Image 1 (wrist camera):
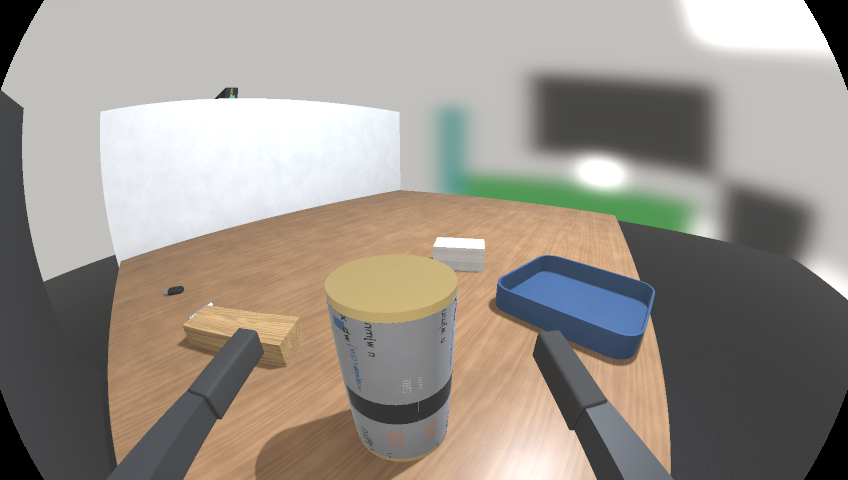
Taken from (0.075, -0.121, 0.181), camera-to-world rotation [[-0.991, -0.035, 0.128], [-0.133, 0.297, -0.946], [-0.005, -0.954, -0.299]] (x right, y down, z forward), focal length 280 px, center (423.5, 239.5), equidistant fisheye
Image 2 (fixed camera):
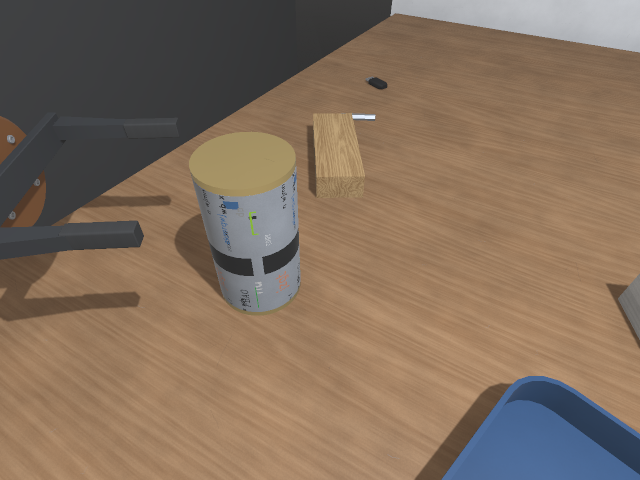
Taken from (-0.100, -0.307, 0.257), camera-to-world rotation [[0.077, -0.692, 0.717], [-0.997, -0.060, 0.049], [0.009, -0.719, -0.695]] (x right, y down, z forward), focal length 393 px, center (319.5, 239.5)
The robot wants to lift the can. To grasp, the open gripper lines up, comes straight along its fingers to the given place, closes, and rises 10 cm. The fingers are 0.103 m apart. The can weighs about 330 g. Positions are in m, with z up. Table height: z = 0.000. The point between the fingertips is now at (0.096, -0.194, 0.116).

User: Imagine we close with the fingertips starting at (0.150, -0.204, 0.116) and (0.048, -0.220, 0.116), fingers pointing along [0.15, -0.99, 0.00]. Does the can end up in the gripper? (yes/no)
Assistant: no
